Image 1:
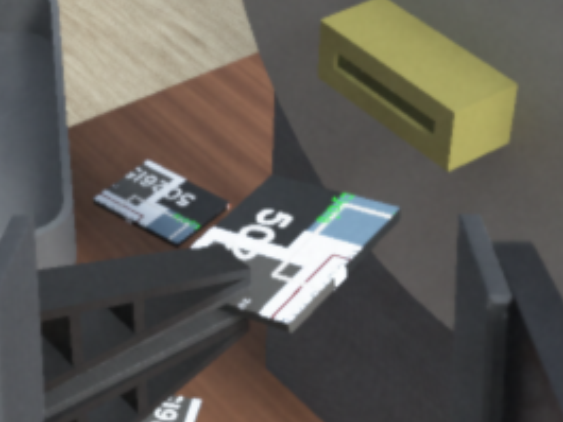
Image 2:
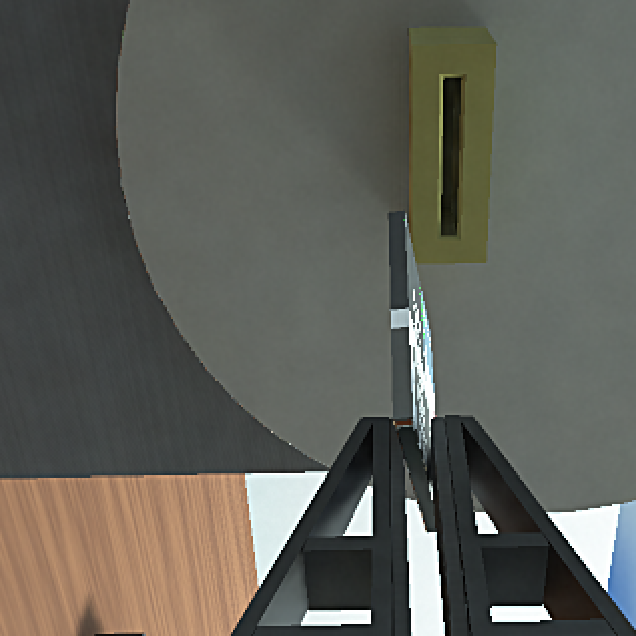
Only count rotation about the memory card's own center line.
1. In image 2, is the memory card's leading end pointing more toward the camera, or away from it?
Away

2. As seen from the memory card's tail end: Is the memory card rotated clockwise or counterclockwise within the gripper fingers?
Counterclockwise

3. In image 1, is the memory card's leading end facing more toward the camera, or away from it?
Away
